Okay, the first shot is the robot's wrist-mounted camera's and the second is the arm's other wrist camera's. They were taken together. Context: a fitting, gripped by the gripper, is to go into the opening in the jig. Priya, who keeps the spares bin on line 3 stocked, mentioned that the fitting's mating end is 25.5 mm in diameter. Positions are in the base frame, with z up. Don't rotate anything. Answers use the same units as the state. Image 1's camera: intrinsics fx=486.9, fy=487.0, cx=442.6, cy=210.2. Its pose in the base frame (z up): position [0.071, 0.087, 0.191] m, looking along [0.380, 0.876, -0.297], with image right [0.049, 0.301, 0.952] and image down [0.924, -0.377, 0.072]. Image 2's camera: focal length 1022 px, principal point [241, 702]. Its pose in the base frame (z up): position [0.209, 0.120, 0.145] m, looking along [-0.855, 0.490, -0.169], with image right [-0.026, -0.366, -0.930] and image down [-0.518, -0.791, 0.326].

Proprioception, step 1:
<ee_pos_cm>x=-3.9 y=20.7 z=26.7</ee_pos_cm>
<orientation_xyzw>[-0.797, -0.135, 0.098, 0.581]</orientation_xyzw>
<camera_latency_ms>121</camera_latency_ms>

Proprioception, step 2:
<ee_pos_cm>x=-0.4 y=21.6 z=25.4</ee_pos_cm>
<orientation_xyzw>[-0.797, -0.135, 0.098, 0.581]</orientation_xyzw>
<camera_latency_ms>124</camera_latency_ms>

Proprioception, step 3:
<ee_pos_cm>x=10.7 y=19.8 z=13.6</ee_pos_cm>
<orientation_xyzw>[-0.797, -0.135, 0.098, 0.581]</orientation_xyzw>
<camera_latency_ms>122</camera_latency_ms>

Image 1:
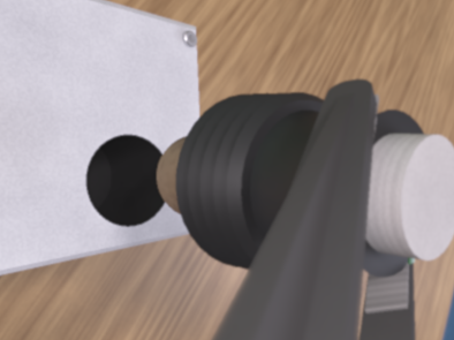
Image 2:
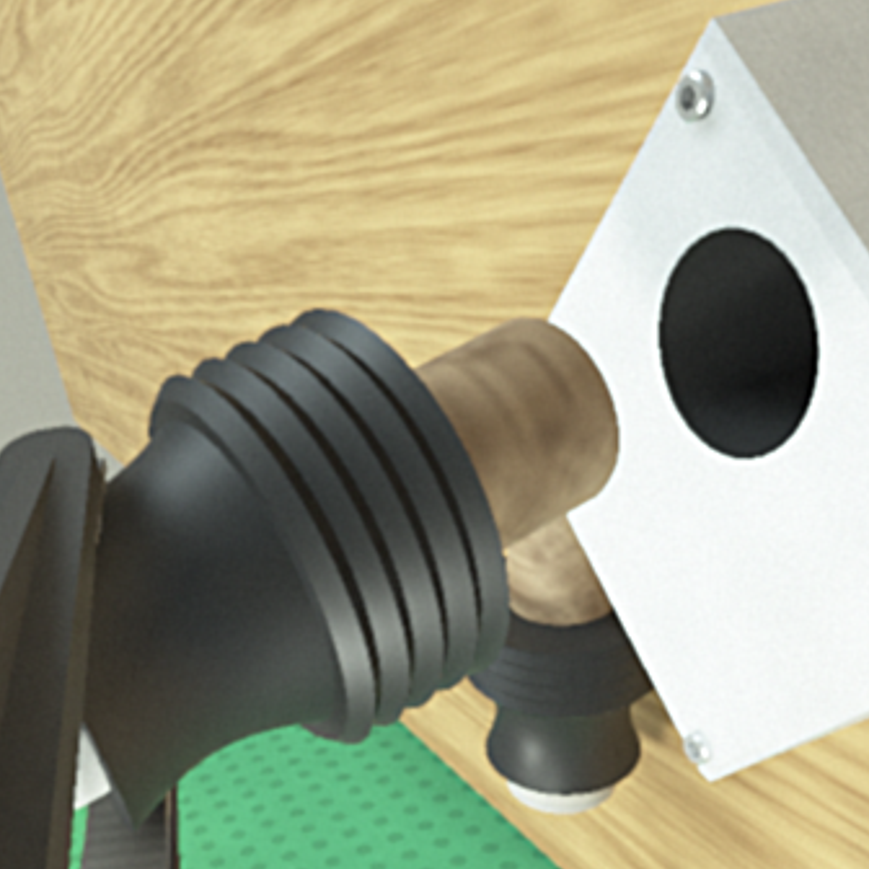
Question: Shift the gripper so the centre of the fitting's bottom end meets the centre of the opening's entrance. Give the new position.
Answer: x=10.9 y=19.7 z=11.1

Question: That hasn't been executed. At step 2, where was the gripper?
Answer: x=-0.4 y=21.6 z=25.4

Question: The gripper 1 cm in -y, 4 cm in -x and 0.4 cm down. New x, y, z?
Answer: x=6.7 y=18.8 z=13.2
